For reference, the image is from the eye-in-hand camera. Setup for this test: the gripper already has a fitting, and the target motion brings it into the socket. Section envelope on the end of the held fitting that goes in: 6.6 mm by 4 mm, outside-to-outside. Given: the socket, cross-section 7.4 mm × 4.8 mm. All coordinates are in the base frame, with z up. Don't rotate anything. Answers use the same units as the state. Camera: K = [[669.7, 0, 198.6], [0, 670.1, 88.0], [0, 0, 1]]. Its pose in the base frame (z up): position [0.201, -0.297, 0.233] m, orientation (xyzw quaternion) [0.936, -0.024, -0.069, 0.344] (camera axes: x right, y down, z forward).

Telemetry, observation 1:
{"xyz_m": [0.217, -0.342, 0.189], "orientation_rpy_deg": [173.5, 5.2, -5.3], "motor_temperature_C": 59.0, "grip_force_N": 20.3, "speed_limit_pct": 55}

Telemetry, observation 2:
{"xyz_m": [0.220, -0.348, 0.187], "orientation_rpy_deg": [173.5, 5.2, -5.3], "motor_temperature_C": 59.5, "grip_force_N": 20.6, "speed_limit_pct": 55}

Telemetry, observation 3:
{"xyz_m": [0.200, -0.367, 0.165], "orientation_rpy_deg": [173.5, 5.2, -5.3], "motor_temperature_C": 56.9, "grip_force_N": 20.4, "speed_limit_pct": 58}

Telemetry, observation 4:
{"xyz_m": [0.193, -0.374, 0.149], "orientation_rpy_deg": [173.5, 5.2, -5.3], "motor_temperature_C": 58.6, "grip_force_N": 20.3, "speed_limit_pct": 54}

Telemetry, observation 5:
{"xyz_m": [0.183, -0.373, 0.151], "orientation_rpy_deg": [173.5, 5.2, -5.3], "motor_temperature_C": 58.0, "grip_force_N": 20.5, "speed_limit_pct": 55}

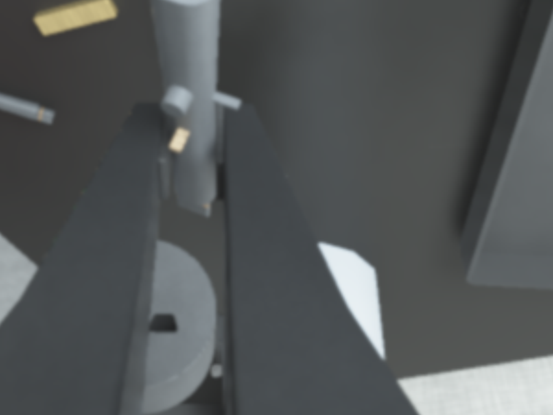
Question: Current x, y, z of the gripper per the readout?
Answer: [0.183, -0.373, 0.151]

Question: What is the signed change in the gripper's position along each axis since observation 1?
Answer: [-0.034, -0.031, -0.038]

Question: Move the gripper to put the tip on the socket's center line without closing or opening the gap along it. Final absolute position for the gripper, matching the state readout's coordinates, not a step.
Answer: [0.175, -0.373, 0.156]
